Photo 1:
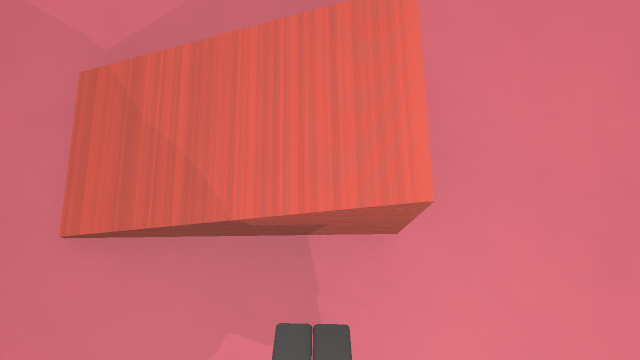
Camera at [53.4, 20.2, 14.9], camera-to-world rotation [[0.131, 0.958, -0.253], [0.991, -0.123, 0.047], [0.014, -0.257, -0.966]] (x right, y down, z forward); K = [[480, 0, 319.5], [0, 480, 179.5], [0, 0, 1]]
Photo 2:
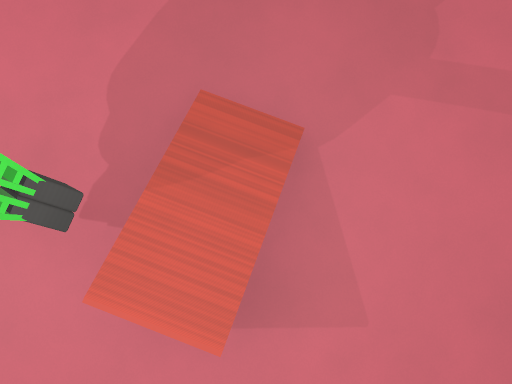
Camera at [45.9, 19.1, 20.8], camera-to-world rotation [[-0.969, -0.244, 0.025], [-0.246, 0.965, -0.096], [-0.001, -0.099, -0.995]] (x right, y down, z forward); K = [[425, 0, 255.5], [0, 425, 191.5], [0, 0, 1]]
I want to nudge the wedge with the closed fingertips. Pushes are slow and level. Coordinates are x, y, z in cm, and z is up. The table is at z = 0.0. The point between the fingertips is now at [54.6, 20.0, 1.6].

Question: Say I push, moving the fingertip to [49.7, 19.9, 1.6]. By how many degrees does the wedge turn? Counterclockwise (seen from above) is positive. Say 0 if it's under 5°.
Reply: 0
